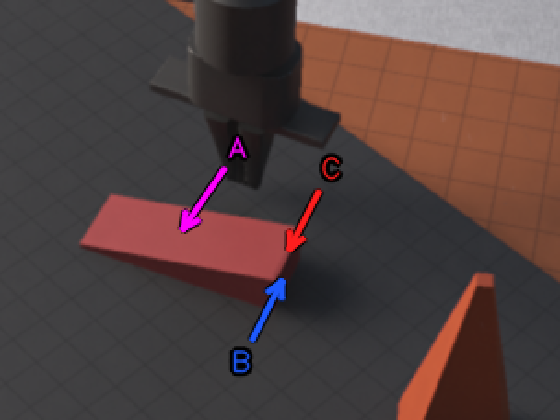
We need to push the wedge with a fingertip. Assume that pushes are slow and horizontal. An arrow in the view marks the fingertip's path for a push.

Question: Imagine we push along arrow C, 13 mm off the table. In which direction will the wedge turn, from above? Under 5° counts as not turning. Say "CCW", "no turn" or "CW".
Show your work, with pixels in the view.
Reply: The push goes from (318, 191) to (289, 248).
In the view, it goes mostly down.
The center of mass is at (214, 250). Projected to the push's height, it's at (214, 243).
The push's line passes right of the center of mass.
Pushing down, right of the center of mass, turns it clockwise.
Answer: CW
